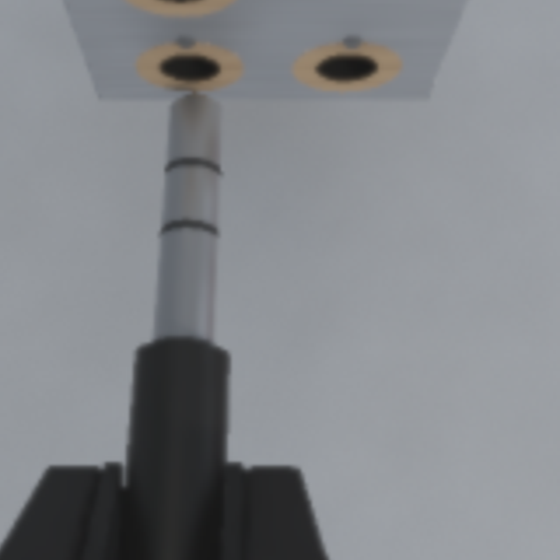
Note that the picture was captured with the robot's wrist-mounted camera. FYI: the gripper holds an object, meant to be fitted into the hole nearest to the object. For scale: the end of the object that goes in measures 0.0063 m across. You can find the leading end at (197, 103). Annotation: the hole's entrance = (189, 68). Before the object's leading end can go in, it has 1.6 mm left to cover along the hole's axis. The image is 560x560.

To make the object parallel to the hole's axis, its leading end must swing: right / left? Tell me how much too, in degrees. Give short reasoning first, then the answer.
Leading end at (197, 103)
30 mm back along its center line: (182, 355)
If it were straight, that would be at (189, 364)
The difference has a component of 7.3 px left
At about 9.76 px/mm, that's 7.3 / 9.76 = 0.7 mm
Its tail end leans asin(0.7 / 30) = 1° that way, so its leading end points right
So: 1° left
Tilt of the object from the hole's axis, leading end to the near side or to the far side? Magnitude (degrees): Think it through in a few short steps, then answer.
If it were straight, the object would be seen about 65° from end-on
It's seen about 57° from end-on
Its tail end leans 65 - 57 = 8° to the near side, so its leading end points to the far side
So: 8° to the far side
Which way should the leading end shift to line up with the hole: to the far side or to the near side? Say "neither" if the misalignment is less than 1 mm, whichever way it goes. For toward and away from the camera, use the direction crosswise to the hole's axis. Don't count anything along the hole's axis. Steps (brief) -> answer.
Leading end at (197, 103), hole at (189, 68)
Gap along the axis ≈ 1.6 mm
Pushed straight in, it lands at (197, 91)
Its miss has a component of 22.8 px to the far side
Scale that way ≈ 3.84 px/mm
Offset = 22.8 / 3.84 = 5.9 mm
So: Near side
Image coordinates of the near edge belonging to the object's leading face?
(197, 93)
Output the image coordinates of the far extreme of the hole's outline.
(189, 81)
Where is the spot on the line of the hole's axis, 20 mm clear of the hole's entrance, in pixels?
(184, 240)
